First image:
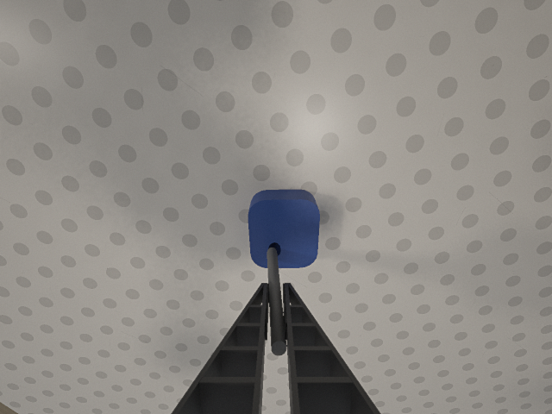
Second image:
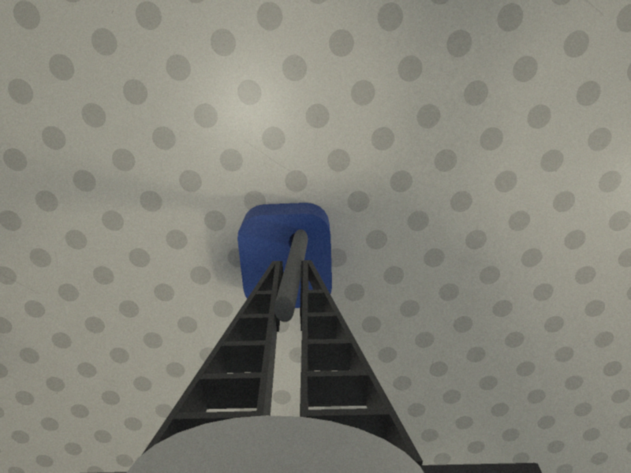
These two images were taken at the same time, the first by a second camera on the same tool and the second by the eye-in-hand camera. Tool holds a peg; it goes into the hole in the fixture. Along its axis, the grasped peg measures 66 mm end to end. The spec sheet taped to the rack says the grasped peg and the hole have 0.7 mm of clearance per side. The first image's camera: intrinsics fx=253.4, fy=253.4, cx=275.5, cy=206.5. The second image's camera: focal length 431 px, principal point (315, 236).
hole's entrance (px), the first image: (274, 249)
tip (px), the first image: (271, 253)
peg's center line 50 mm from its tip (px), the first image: (276, 316)
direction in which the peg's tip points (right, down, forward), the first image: [-0.06, -0.44, 0.90]
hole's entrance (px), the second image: (297, 243)
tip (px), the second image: (300, 238)
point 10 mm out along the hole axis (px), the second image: (296, 252)
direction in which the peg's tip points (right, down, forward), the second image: [0.05, -0.35, 0.94]
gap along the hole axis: 0.4 mm
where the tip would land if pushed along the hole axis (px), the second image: (300, 238)
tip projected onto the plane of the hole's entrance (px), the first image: (272, 253)

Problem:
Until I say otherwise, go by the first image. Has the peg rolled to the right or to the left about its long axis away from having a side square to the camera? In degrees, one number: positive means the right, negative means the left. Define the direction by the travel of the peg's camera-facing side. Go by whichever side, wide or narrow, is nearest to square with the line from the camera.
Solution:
3

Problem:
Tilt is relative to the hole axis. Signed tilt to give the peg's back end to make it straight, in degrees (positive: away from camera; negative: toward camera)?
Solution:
-2°

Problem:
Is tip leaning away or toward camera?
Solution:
toward

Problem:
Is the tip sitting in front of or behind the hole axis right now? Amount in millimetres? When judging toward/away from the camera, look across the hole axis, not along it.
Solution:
behind, 2.6 mm

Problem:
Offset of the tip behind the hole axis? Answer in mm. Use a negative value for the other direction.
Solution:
2.6

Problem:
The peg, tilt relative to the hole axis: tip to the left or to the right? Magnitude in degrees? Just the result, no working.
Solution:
left, 3°

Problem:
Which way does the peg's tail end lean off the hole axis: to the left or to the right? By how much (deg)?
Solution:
right, 3°

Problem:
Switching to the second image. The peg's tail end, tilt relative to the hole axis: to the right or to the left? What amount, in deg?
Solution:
left, 4°

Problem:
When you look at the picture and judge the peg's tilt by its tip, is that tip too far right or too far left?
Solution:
The tip is too far right.

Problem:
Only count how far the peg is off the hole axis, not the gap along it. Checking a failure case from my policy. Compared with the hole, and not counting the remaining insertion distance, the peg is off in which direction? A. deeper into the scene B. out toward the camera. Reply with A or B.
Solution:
B

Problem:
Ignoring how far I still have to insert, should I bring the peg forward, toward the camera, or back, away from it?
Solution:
I should bring it back.
